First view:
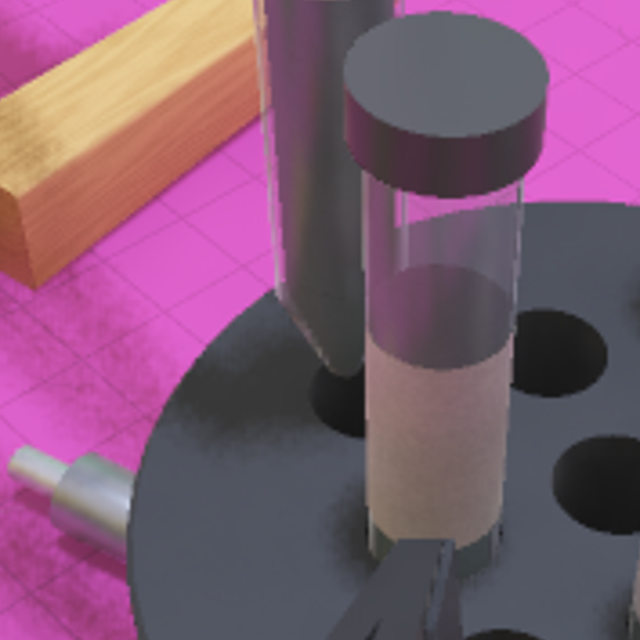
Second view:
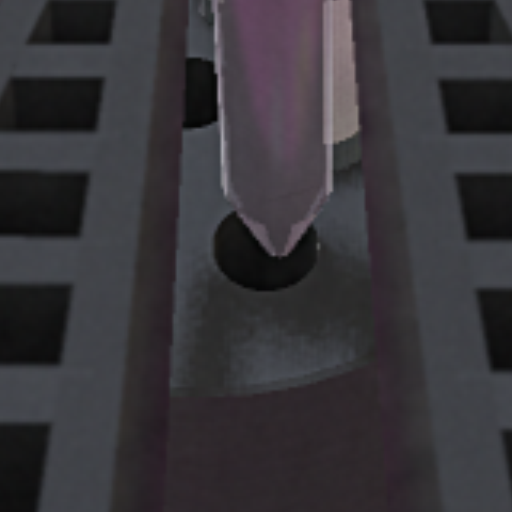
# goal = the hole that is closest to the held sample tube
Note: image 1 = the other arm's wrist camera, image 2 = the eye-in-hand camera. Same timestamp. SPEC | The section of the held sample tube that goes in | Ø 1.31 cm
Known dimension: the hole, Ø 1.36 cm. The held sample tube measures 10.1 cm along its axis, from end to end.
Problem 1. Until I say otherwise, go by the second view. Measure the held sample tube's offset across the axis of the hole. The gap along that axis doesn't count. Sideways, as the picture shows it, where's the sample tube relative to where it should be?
Too far right
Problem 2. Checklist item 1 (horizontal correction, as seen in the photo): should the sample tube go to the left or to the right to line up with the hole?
Left
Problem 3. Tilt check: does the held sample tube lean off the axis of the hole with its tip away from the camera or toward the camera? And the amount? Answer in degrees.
Away, 0.4°
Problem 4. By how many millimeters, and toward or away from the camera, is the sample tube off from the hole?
2.6 mm toward the camera.
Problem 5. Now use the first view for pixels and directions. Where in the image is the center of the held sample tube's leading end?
(345, 366)
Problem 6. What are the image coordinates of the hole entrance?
(373, 392)
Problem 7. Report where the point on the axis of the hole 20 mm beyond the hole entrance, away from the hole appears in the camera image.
(371, 253)
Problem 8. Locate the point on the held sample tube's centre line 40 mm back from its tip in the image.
(331, 51)
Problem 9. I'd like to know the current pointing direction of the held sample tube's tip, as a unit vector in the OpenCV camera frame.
[-0.07, 0.65, 0.75]
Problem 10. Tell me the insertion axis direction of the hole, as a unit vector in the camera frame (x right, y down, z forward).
[-0.08, 0.65, 0.75]
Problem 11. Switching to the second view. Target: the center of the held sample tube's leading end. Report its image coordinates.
(278, 245)
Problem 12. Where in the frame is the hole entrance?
(265, 245)
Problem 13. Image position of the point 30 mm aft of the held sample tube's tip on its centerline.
(273, 71)
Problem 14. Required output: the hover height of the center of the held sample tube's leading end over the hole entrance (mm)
3.1 mm
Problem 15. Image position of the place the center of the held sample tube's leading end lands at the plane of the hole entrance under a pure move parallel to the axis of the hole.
(279, 262)
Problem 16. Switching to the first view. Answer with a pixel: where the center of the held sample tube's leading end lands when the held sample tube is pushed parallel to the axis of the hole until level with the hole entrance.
(345, 386)
